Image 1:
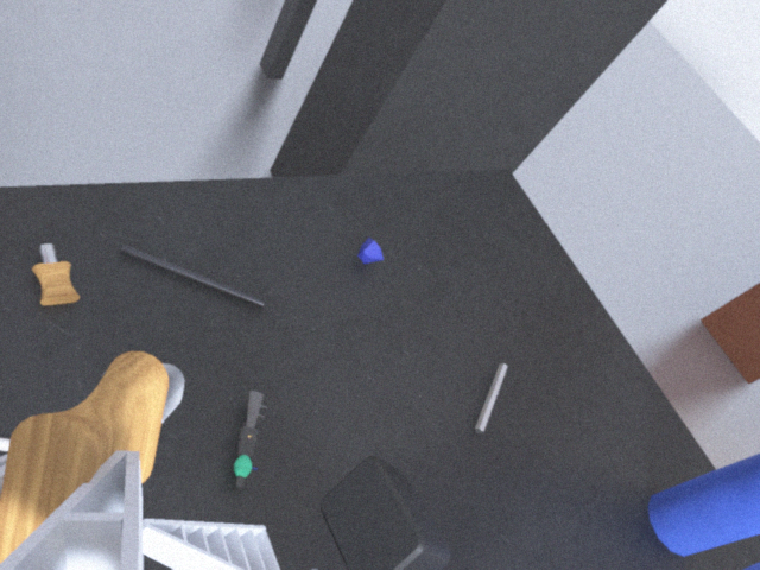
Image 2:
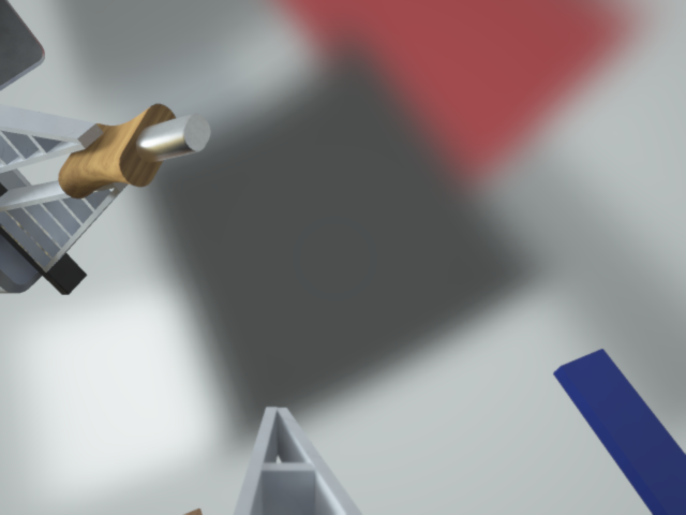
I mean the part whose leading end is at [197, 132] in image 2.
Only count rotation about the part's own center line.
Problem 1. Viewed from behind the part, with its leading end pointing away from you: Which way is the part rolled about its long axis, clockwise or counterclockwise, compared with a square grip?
Clockwise
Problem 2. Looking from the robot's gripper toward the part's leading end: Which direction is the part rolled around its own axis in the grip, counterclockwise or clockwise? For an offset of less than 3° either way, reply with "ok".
Clockwise
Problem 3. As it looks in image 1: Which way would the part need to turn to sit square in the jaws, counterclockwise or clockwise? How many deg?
13.7° counterclockwise
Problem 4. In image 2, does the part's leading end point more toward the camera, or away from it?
Toward
